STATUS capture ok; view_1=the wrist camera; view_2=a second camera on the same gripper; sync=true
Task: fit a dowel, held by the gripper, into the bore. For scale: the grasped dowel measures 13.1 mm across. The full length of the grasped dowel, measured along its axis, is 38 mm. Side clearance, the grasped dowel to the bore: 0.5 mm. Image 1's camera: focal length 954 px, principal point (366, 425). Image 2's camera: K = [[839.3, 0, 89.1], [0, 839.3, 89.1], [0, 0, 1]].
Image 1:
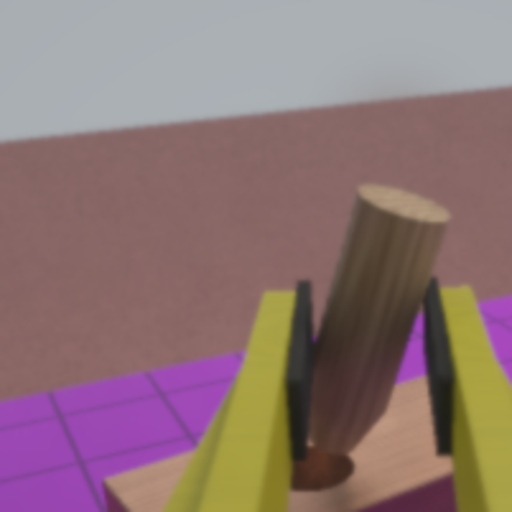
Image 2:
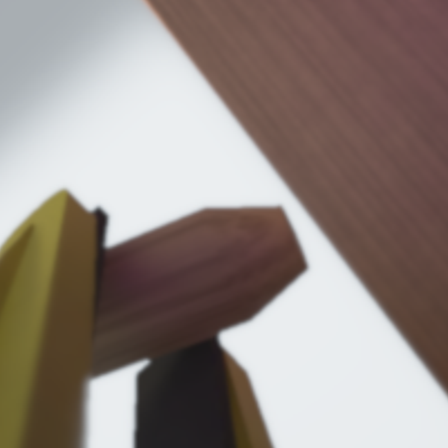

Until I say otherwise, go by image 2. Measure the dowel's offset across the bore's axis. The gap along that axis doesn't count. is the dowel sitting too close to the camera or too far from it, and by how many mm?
too close to the camera, 1.4 mm

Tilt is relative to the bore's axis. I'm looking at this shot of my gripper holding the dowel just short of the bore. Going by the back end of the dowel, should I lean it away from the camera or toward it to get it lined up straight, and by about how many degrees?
Away from the camera, 7°

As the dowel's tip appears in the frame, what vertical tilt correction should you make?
Tip tilted up

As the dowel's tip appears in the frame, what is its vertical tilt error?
Tip tilted down

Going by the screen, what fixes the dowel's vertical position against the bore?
Bring it lower

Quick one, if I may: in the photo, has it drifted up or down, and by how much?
Up, 3.3 mm
